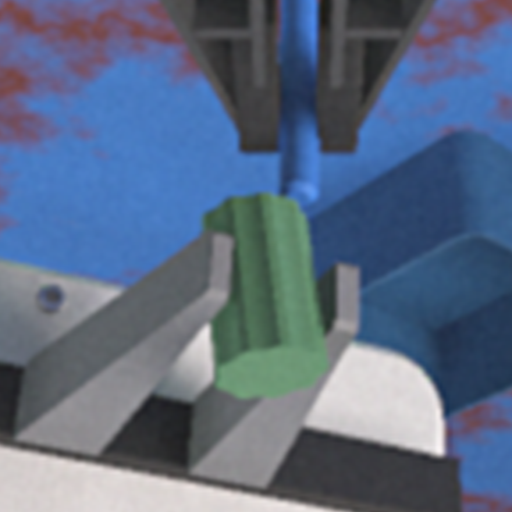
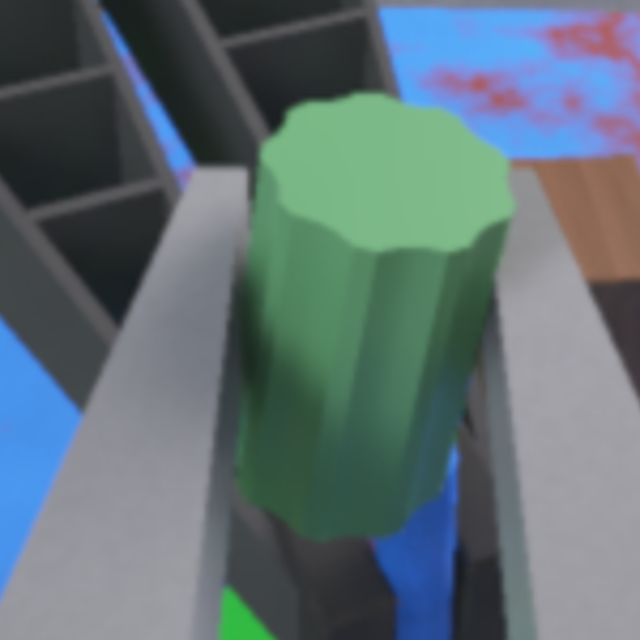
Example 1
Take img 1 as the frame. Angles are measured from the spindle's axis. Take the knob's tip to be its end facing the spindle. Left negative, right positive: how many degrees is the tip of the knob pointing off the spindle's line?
-7°

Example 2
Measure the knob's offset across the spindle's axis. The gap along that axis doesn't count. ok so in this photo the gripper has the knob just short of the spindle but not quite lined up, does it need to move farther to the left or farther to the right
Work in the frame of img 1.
farther to the right

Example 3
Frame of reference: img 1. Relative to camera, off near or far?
Far

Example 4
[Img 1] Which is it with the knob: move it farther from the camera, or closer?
Move it closer to the camera, 0.8 mm.

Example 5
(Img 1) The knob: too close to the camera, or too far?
Too far

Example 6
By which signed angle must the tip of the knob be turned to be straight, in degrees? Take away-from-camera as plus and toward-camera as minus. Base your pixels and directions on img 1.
+4°

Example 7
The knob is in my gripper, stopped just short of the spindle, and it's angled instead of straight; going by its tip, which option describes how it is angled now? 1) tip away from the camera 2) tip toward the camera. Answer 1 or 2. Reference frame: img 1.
2
